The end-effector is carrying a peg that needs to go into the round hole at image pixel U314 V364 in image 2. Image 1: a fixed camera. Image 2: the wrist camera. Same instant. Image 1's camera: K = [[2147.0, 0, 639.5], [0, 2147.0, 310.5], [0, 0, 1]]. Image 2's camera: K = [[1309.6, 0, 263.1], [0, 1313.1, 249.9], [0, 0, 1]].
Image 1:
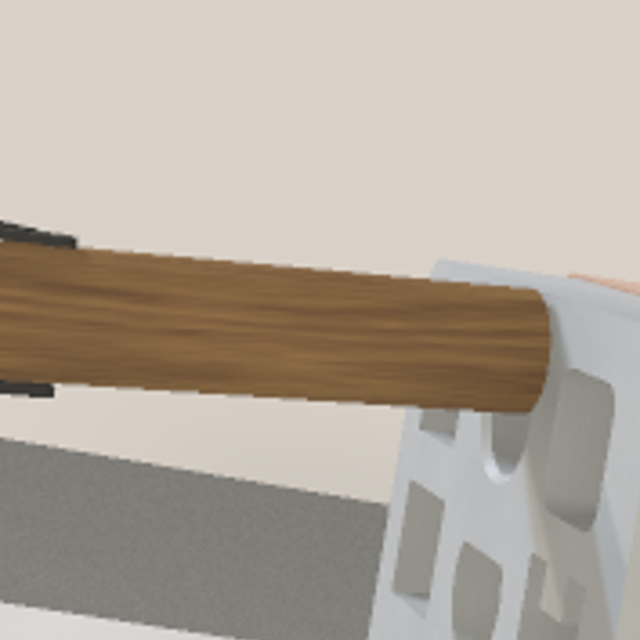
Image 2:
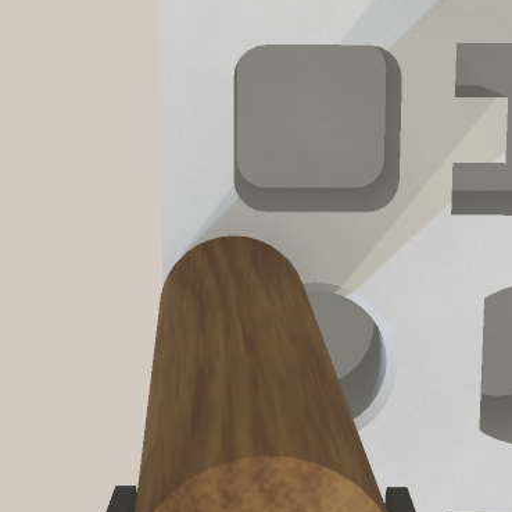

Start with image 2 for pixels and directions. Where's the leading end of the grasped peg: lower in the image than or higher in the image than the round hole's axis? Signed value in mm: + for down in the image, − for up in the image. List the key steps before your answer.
Tip at (233, 308), round hole at (314, 364)
Gap along the axis ≈ 1.7 mm
Pushed straight in, it lands at (233, 306)
Its miss has a component of 58.2 px up in the image
Scale that way ≈ 5.24 px/mm
Offset = 58.2 / 5.24 = 11.1 mm
Final answer: -11.1
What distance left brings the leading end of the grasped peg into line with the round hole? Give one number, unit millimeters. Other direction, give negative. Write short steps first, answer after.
Tip at (233, 308), round hole at (314, 364)
Gap along the axis ≈ 1.7 mm
Pushed straight in, it lands at (233, 306)
Its miss has a component of 80.7 px left
Scale that way ≈ 5.39 px/mm
Offset = 80.7 / 5.39 = 15.0 mm
Final answer: -15.0
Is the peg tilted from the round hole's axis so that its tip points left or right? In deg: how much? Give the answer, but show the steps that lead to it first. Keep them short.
Tip at (233, 308)
50 mm back along its center line: (242, 387)
If it were straight, that would be at (225, 388)
The difference has a component of 17.3 px right
At about 6.85 px/mm, that's 17.3 / 6.85 = 2.5 mm
Its back end leans asin(2.5 / 50) = 3° that way, so its tip points left
Final answer: 3° left
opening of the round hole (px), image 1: (505, 412)
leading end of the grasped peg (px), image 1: (527, 351)
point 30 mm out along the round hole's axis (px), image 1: (374, 397)
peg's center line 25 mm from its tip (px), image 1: (415, 342)
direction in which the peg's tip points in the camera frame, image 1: [0.91, 0.08, 0.40]
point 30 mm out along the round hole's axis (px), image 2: (321, 414)
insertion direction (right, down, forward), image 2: [0.00, -0.19, 0.98]
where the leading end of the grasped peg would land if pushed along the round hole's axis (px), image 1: (534, 352)
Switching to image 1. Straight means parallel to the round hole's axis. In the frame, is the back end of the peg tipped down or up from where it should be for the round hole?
down
